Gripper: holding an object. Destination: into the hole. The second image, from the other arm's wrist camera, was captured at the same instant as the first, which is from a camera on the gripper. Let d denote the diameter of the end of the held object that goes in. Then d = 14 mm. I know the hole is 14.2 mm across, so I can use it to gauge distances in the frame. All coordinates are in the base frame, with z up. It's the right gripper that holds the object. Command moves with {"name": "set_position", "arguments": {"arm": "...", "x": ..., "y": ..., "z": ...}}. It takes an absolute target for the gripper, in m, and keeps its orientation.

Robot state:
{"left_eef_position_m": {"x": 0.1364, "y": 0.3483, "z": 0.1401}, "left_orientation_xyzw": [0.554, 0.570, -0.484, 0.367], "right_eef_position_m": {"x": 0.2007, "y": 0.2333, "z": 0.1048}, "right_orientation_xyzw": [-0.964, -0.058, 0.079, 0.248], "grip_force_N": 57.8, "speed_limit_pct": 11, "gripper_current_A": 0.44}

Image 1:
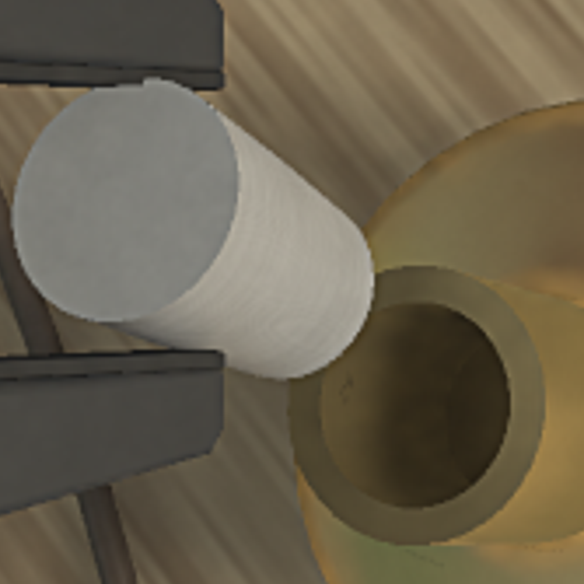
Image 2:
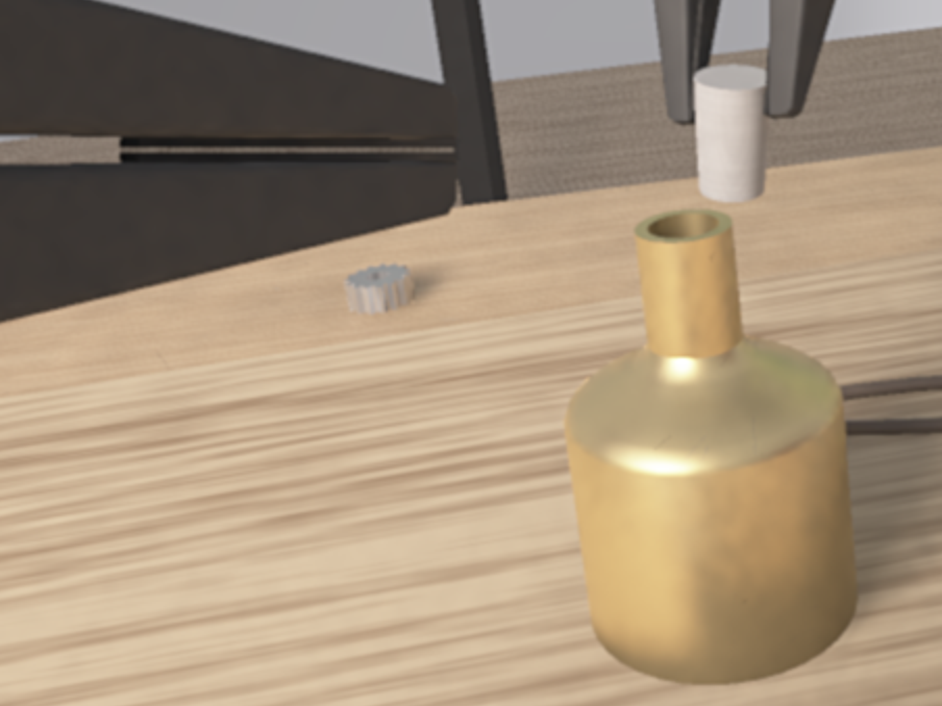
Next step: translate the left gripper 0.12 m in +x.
{"name": "set_position", "arguments": {"arm": "left", "x": 0.2564, "y": 0.3483, "z": 0.1401}}
